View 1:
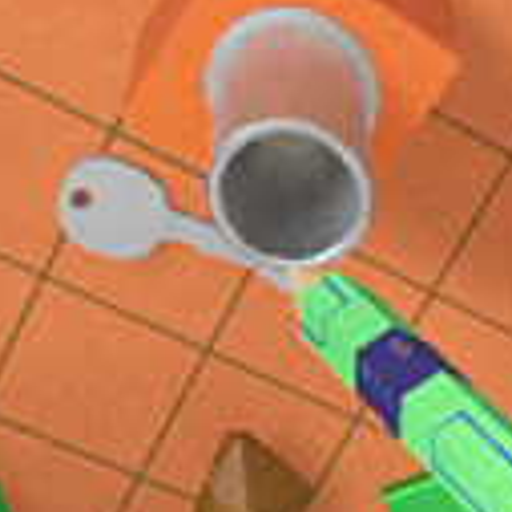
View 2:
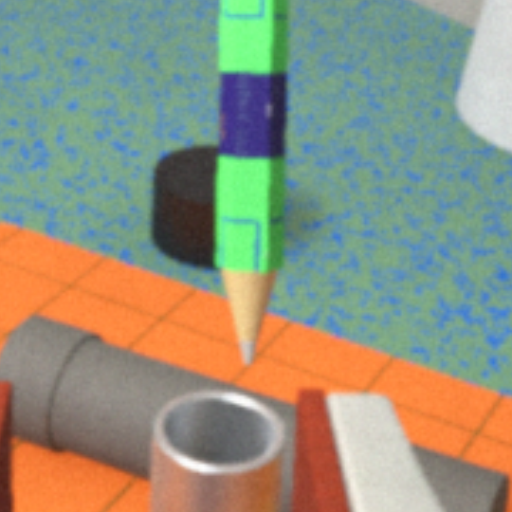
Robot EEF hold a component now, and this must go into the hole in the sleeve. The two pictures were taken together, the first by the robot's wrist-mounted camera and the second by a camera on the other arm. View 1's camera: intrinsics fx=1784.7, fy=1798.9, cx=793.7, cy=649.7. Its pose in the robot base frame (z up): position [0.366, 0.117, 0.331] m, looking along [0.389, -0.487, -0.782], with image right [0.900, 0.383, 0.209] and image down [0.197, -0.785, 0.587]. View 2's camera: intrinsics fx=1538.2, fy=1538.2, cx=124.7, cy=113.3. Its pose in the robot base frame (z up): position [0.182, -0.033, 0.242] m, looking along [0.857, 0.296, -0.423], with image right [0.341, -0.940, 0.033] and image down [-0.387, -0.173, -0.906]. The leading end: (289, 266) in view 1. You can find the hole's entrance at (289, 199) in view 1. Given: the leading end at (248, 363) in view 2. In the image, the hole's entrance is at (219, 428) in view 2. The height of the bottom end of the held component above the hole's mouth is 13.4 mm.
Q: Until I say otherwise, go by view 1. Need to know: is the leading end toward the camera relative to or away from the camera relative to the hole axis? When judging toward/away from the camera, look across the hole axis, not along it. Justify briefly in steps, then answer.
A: View 1: leading end at (289, 266), hole at (289, 199)
View 2: leading end at (248, 363), hole at (219, 428)
Let g be the gap along the axis, d the offset away from view 1's camera, and s the offset to the right in view 1
s ≈ 0.2 mm
In view 1 it looks 8.7 mm out along the axis: 0.38 g + 0.92 d = 8.7
In view 2 it looks 10.8 mm out along the axis: 0.81 g - 0.02 d + 0.59 s = 10.8
Solving: g = 13.3 mm, d = 4.0 mm
Final answer: Away
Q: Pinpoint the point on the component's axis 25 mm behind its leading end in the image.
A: (362, 339)
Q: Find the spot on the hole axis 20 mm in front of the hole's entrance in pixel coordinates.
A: (287, 259)
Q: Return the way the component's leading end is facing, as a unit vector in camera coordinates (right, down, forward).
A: [-0.55, -0.50, 0.66]
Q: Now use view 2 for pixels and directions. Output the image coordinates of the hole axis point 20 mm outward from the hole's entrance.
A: (227, 327)
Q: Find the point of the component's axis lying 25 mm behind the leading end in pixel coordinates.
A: (251, 210)
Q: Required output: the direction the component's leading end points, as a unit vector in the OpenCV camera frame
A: [-0.01, 1.00, 0.06]
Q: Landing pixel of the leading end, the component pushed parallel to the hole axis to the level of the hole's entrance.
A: (242, 430)
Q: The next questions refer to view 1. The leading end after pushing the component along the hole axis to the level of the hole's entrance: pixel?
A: (290, 225)
